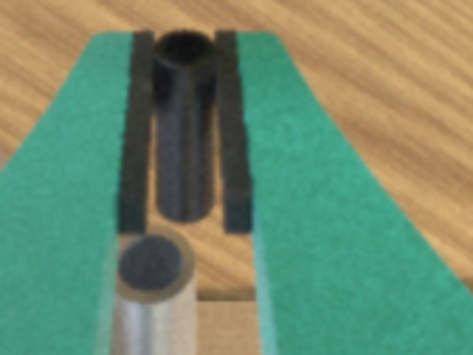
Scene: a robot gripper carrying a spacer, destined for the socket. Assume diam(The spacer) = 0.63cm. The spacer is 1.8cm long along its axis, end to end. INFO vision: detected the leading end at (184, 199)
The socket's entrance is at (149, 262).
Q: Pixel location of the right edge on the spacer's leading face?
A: (215, 198)
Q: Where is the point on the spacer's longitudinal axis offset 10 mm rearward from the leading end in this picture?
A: (184, 115)
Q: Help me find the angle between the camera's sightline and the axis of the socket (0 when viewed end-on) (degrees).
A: 44
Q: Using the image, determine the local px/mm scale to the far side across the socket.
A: 8.4
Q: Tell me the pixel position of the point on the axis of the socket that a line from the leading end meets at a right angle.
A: (148, 206)
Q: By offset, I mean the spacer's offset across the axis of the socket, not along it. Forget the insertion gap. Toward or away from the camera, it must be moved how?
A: Toward the camera
